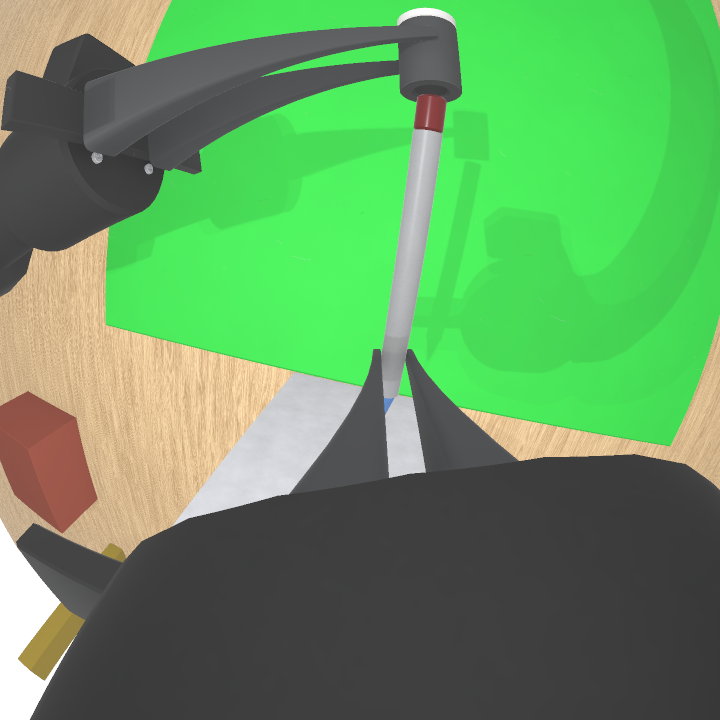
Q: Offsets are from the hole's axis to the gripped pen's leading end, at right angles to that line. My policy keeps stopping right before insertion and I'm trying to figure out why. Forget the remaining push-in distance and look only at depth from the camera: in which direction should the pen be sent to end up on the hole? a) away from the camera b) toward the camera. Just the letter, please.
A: a
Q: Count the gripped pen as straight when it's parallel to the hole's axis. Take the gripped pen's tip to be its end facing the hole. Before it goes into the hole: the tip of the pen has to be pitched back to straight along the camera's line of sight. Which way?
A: Away from the lens
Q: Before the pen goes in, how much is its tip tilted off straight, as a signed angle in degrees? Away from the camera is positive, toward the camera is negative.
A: -10°
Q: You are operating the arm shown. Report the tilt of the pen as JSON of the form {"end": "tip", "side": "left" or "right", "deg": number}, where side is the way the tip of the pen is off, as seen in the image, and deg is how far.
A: {"end": "tip", "side": "right", "deg": 8}
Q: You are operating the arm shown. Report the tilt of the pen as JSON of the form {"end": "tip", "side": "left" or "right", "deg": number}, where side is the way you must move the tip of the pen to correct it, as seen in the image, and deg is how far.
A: {"end": "tip", "side": "left", "deg": 8}
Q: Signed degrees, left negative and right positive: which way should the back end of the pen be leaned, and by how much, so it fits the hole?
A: +8°
